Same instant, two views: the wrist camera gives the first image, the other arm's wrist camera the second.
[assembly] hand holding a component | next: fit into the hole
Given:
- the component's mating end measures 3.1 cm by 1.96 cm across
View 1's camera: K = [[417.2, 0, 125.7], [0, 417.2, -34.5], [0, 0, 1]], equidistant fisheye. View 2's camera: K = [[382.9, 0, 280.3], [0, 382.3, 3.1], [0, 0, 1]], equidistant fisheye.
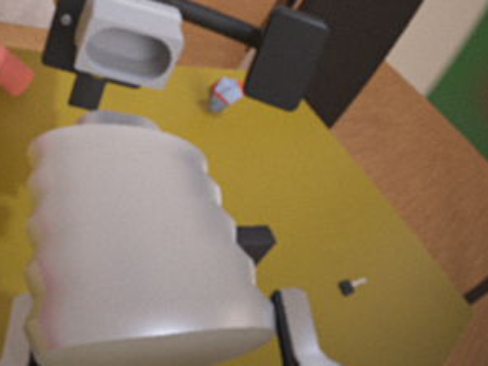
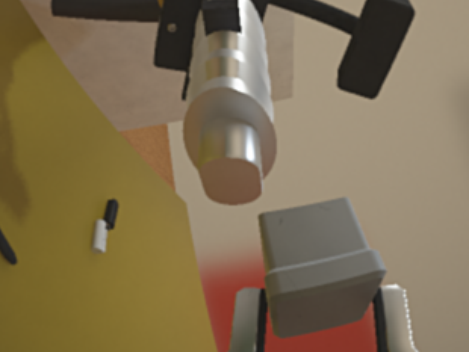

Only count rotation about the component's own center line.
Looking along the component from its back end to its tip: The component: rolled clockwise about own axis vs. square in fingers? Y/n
yes

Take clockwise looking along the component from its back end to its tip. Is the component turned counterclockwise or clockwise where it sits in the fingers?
clockwise
